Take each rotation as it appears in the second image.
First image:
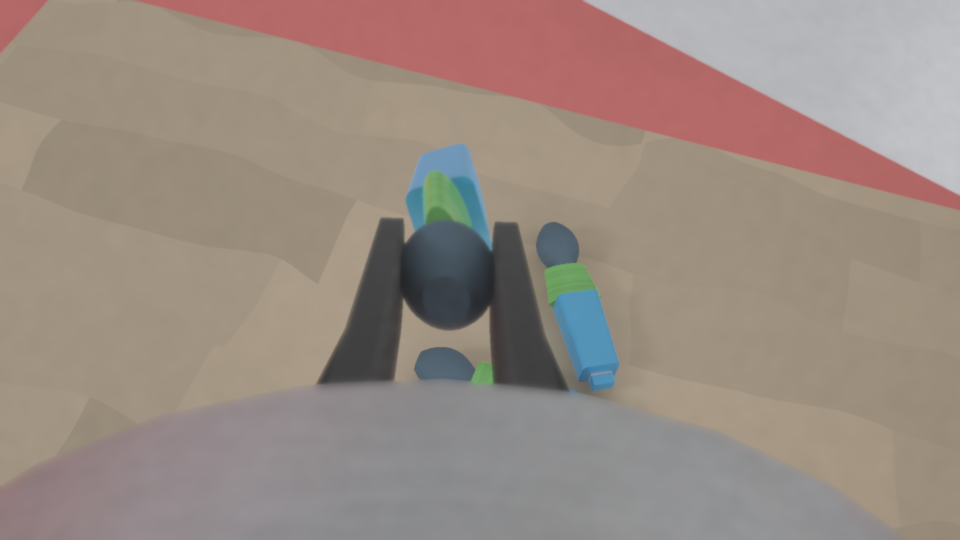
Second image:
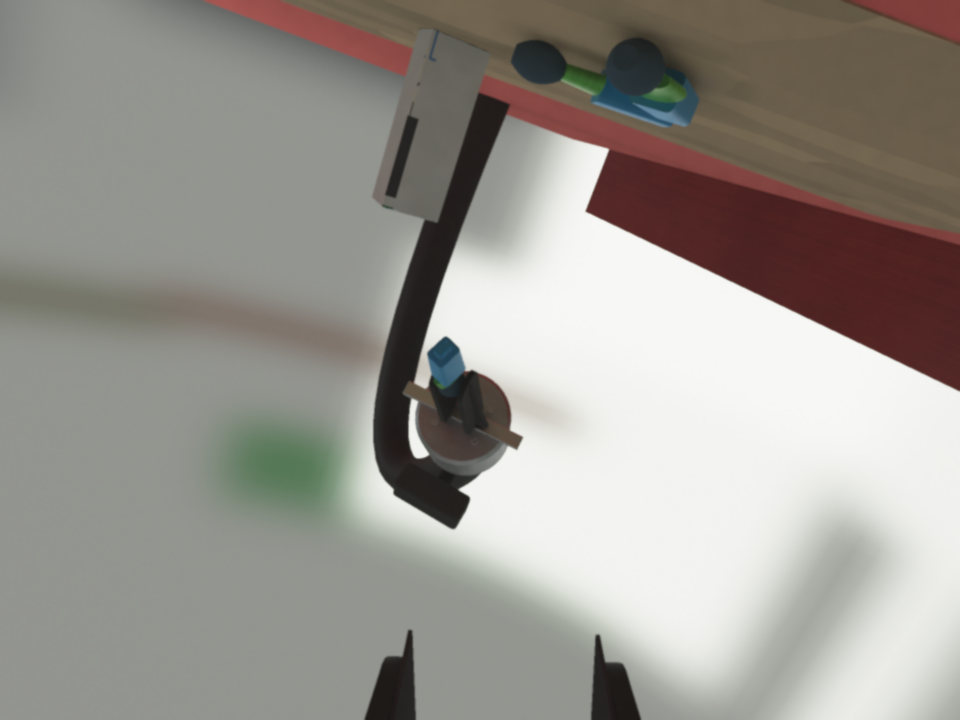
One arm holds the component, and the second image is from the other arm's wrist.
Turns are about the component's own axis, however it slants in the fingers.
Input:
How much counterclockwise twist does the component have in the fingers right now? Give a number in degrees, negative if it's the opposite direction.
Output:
-18

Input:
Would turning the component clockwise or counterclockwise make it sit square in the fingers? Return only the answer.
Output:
counterclockwise

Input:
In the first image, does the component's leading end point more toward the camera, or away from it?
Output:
away
